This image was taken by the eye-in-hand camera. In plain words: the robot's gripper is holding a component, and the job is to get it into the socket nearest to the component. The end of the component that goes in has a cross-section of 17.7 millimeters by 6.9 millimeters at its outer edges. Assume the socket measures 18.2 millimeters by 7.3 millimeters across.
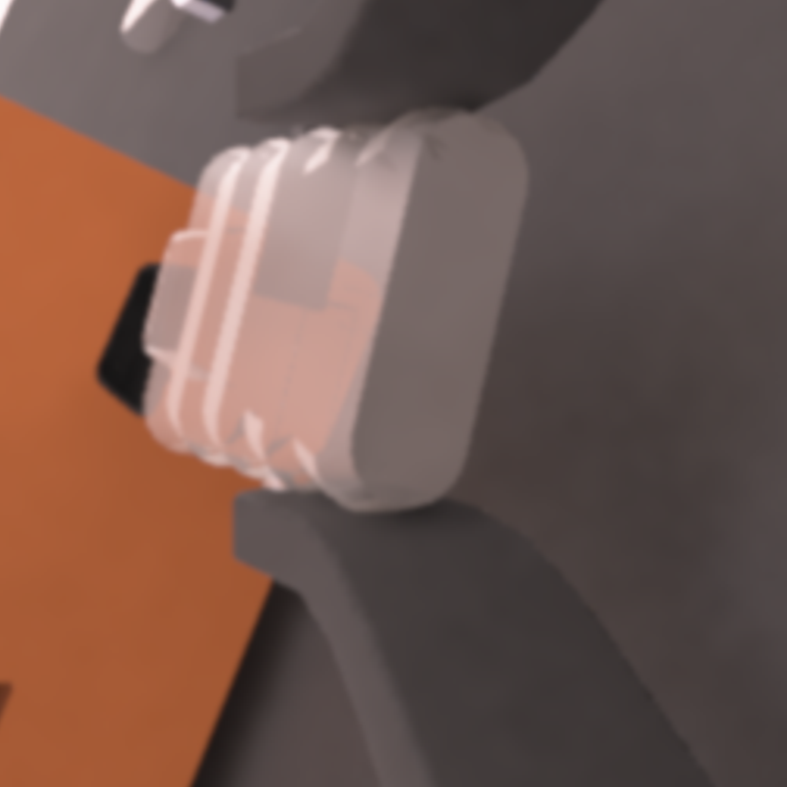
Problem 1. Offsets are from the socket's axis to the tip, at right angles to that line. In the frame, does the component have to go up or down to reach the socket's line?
It has to go down in the frame.
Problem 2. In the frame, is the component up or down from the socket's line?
It's up from the line in the frame.
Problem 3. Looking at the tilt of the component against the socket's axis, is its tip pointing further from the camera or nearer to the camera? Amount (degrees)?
0 degrees
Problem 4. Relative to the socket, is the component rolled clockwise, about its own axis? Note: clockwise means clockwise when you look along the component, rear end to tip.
No
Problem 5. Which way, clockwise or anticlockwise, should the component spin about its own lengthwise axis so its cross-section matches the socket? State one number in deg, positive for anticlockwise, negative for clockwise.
-9
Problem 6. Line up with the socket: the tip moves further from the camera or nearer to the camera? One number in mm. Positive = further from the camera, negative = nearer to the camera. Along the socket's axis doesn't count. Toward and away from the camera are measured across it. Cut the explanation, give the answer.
-1
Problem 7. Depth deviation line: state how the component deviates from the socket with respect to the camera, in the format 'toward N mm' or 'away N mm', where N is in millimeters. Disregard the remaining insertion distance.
away 1 mm
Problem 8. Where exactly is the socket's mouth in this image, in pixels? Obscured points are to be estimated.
(149, 333)
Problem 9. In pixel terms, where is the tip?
(176, 298)
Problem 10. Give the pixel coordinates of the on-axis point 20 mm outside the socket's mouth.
(198, 338)
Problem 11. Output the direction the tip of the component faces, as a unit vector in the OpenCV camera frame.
[-0.46, 0.00, 0.89]
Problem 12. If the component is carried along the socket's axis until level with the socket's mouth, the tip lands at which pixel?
(157, 297)
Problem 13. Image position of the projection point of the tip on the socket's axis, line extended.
(168, 335)
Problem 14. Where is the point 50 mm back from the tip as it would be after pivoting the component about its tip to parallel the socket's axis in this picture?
(337, 304)
